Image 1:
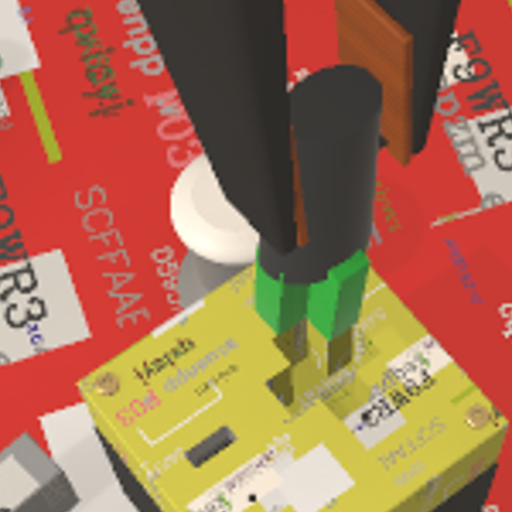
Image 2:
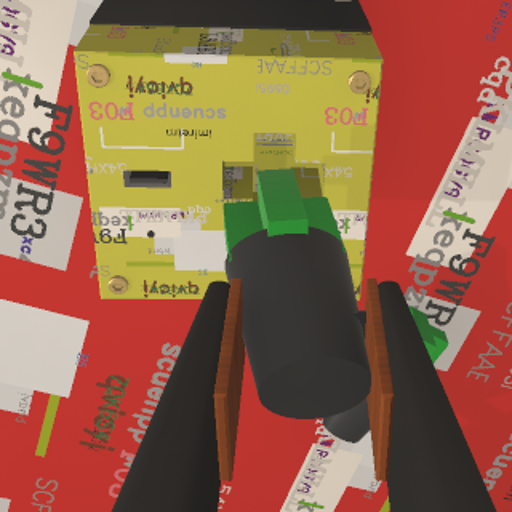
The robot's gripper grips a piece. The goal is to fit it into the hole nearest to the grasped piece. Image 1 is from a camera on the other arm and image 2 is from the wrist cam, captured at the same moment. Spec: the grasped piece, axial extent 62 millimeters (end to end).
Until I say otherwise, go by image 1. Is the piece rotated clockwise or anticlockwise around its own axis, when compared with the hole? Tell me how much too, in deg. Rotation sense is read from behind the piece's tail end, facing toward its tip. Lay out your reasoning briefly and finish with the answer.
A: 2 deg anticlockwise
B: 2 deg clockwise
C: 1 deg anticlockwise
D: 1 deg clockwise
Across its tip, its midline runs from [274, 259] to [341, 332]
Matched to the hole, that would run from [276, 258] to [340, 333]
So it's rolled about 2° anticlockwise
Answer: A
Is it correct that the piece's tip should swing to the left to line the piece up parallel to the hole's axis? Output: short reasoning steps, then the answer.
Tip at [308, 295]
50 mm back along its center line: [326, 146]
If it were straight, that would be at [302, 153]
The difference has a component of 24.4 px to the right
At about 5.6 px/mm, that's 24.4 / 5.6 = 4.4 mm
Its tail end leans asin(4.4 / 50) = 5° that way, so its tip points to the left
Answer: No
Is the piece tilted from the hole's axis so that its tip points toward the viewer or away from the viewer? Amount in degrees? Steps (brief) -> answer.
If it were straight, the piece would be seen about 30° from end-on
It's seen about 32° from end-on
Its tail end leans 32 - 30 = 2° away from the viewer, so its tip points toward the viewer
Answer: Toward, 2 deg
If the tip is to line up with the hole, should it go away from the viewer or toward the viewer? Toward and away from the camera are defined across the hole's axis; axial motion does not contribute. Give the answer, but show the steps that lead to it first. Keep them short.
Image 1: tip at [308, 295], hole at [323, 367]
Image 2: tip at [275, 214], hole at [273, 181]
Let g be the gap along the axis, d the offset away from image 1's camera, and s the offset to the right in image 1
s ≈ -3.0 mm
In image 1 it looks 15.5 mm out along the axis: 0.45 g + 0.9 d + 0.01 s = 15.5
In image 2 it looks 7.6 mm out along the axis: 0.42 g - 0.69 d + 0.59 s = 7.6
Solving: g = 27.8 mm, d = 3.3 mm
Answer: Toward
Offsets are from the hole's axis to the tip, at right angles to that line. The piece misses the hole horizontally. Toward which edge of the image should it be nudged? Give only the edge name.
right
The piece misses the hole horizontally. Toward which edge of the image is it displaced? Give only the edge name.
left
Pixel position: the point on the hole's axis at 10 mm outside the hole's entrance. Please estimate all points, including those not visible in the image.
[322, 348]
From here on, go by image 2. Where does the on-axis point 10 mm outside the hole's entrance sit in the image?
[274, 197]
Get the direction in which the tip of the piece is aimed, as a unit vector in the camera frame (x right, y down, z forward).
[-0.14, -0.56, 0.82]
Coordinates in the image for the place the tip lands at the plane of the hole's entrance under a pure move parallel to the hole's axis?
[272, 165]
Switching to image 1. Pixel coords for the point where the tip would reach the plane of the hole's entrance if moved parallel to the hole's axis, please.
[310, 354]
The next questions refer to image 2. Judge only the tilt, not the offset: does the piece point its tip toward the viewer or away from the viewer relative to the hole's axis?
Toward
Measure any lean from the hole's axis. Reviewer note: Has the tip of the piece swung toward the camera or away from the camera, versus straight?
The tip has swung 2° toward the camera.
